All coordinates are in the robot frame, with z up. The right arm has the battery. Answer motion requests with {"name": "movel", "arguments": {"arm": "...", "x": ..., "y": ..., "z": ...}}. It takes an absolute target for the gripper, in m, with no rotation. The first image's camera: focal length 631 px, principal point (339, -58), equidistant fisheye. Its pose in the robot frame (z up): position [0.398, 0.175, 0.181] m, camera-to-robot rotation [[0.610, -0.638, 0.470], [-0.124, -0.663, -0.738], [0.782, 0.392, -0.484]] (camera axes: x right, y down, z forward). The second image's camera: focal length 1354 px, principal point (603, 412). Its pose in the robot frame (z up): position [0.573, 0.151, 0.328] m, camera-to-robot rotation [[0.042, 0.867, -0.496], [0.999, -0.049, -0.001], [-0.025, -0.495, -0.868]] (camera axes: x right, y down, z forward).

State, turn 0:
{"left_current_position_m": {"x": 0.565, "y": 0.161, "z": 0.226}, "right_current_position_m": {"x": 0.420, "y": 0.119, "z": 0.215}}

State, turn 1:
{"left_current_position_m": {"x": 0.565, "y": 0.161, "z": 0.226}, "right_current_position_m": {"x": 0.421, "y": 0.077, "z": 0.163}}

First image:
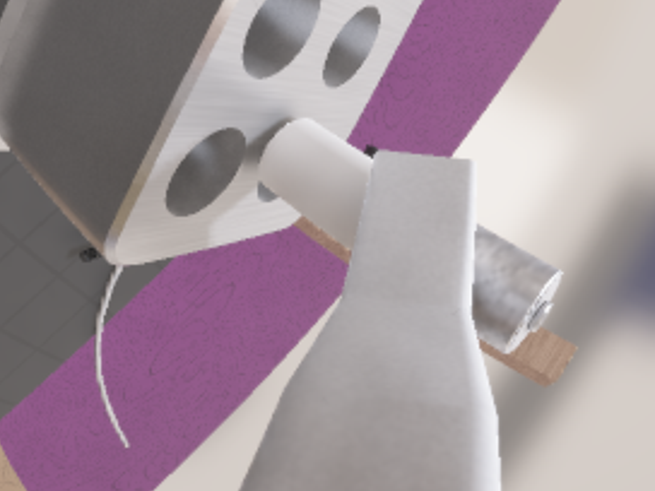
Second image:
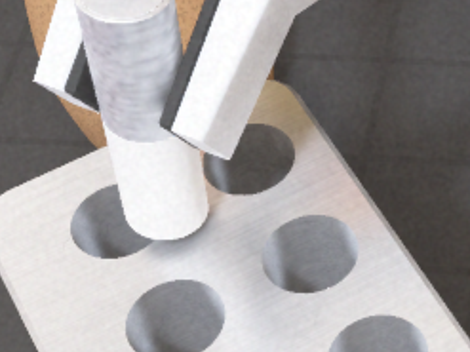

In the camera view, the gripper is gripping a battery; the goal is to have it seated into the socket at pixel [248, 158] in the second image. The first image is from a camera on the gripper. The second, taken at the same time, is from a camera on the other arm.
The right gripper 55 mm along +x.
{"name": "movel", "arguments": {"arm": "right", "x": 0.476, "y": 0.077, "z": 0.163}}

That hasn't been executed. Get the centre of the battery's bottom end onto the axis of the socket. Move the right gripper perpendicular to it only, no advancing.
{"name": "movel", "arguments": {"arm": "right", "x": 0.408, "y": 0.090, "z": 0.163}}

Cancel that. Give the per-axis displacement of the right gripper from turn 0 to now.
{"x": 0.001, "y": -0.042, "z": -0.052}
